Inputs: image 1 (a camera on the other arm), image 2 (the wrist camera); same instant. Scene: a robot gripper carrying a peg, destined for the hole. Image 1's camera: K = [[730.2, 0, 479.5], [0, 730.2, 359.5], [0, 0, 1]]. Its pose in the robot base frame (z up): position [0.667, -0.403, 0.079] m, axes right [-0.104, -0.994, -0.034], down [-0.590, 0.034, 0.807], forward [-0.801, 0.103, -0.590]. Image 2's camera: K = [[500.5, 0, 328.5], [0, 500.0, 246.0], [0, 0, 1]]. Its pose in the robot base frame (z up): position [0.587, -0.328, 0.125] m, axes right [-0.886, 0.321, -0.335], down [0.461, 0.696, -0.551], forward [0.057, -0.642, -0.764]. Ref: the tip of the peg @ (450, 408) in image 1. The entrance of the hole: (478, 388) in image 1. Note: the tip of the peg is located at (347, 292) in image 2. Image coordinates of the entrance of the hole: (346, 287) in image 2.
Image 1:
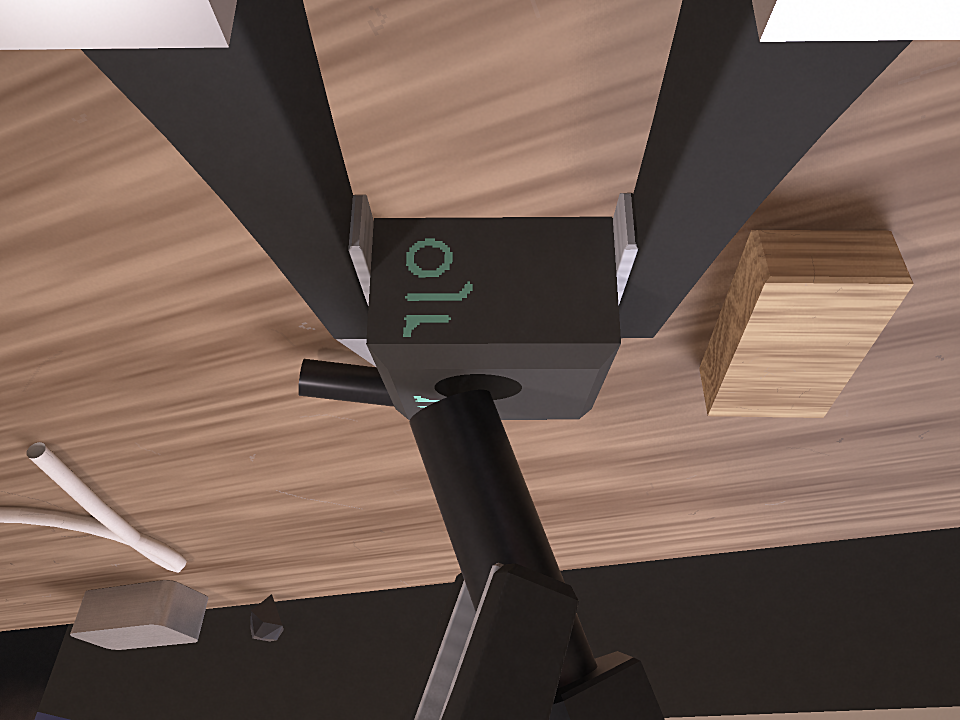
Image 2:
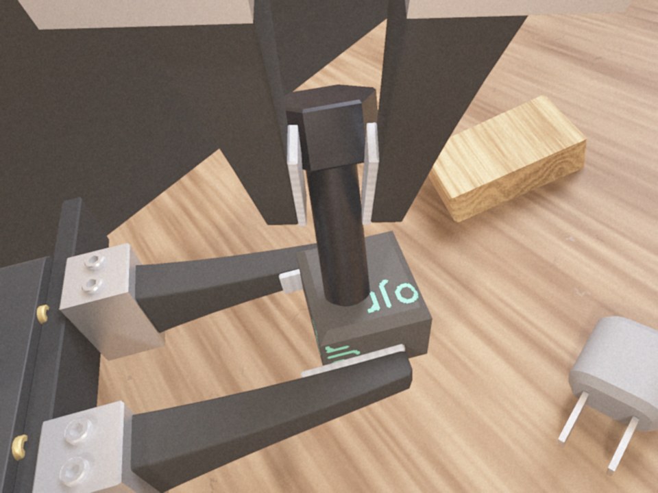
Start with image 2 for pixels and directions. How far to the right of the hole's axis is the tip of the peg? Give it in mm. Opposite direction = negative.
0.1

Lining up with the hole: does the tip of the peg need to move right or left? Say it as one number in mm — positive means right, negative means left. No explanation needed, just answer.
-0.1

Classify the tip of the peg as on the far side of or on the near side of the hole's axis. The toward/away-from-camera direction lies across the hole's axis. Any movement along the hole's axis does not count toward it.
near side

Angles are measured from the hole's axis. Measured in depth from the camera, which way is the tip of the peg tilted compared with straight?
Toward the camera

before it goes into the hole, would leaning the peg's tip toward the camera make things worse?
yes

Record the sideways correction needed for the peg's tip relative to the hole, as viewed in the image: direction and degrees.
Left, 2.2°

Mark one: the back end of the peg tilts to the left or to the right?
left
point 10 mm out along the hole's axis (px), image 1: (477, 470)
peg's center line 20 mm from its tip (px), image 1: (511, 573)
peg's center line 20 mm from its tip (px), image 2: (336, 210)
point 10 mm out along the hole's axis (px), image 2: (344, 259)
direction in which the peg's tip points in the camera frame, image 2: [0.12, 0.88, 0.47]
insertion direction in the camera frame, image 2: [0.08, 0.66, 0.75]
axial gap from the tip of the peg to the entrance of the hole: 2.7 mm
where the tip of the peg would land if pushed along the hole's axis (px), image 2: (347, 299)
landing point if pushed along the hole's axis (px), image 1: (450, 386)

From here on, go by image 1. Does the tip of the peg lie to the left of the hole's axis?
yes

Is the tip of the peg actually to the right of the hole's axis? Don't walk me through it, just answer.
no
